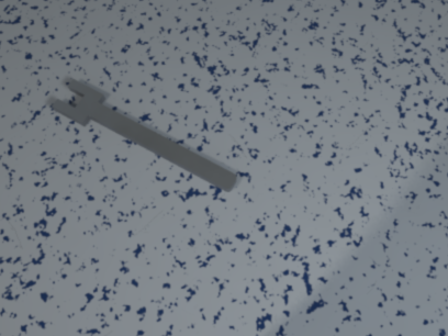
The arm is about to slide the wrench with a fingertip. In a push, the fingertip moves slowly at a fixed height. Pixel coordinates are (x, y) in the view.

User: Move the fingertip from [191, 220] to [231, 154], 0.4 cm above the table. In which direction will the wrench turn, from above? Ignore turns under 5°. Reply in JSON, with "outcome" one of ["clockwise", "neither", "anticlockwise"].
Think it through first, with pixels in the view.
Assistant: In the view, it goes mostly up.
The center of mass is at [137, 133].
The push's line passes right of the center of mass.
Pushing up, right of the center of mass, turns it counterclockwise.
Answer: {"outcome": "anticlockwise"}
